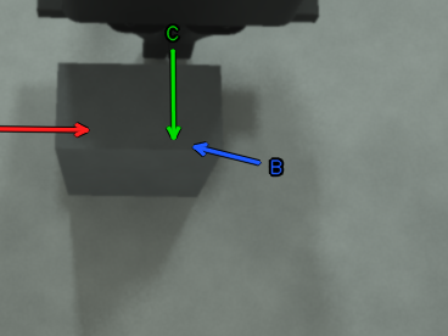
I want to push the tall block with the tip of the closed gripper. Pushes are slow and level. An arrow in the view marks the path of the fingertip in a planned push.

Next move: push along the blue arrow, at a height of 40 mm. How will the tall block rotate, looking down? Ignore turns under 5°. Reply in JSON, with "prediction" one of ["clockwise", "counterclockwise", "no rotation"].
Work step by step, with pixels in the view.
The push goes from (258, 162) to (195, 146).
In the view, it goes mostly left.
The center of mass is at (135, 137). Projected to the push's height, it's at (136, 133).
The push's line passes through the center of mass.
Pushing left, through the center of mass, slides it with almost no turn.
Answer: {"prediction": "no rotation"}
